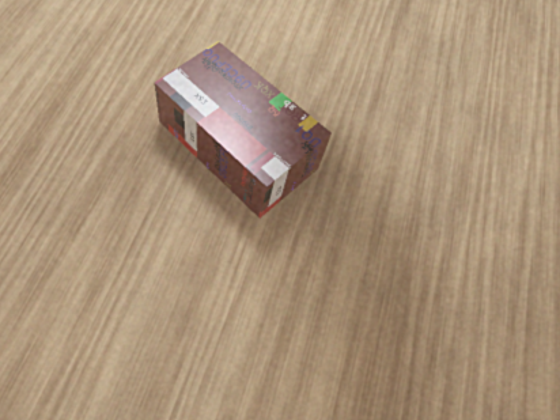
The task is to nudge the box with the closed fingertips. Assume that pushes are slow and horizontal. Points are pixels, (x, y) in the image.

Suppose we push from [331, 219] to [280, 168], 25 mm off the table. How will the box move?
It slides along with almost no turn.
